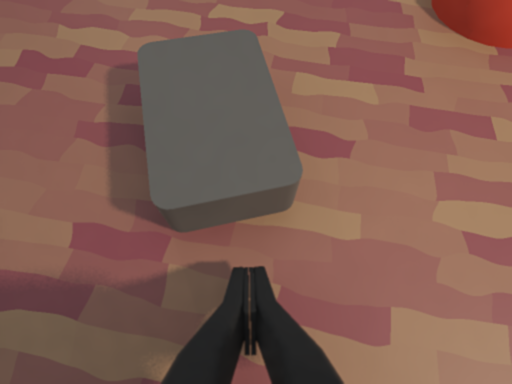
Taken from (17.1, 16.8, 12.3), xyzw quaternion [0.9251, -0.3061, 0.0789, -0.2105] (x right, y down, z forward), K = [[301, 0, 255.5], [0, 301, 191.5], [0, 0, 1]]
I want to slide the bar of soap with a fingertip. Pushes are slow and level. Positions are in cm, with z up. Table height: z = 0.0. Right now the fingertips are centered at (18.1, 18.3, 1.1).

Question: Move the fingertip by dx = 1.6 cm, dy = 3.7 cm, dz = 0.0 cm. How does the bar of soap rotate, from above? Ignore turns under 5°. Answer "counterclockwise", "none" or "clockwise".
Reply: none

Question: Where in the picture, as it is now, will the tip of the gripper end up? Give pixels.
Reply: (228, 185)

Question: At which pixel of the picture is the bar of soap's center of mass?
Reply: (214, 124)

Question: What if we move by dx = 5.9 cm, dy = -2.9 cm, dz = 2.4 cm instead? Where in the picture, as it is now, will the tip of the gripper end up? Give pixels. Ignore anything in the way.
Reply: (460, 232)
